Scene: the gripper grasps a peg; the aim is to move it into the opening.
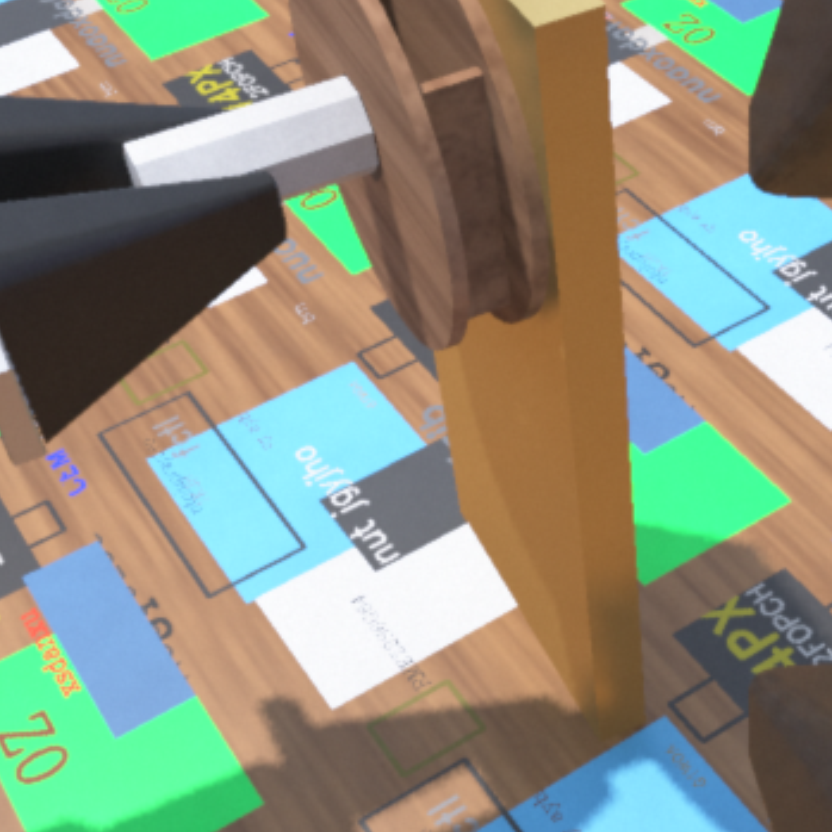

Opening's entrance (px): [360, 128]
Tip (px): [359, 124]
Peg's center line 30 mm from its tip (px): [211, 171]
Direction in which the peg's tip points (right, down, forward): [0.89, -0.35, 0.28]

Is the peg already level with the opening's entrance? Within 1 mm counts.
Yes
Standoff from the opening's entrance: 0.2 mm
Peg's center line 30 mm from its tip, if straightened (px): [211, 171]
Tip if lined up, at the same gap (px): [359, 128]
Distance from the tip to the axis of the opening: 1.0 mm
